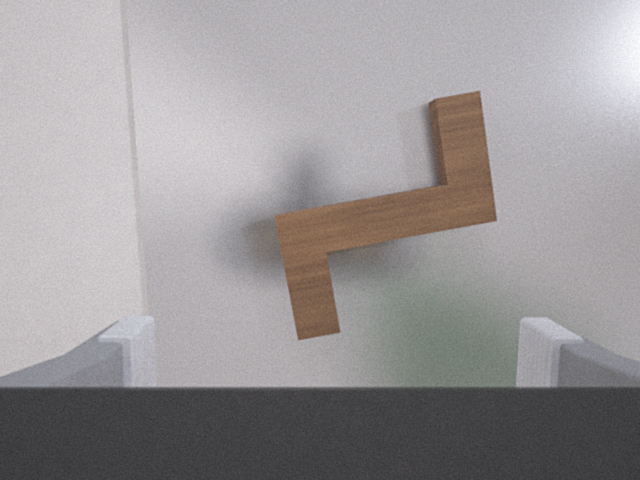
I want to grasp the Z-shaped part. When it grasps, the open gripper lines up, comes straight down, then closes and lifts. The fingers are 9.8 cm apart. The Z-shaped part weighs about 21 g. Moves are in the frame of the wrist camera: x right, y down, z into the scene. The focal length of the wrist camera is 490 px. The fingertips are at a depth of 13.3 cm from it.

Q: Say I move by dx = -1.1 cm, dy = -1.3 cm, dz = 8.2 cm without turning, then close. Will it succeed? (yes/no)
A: yes
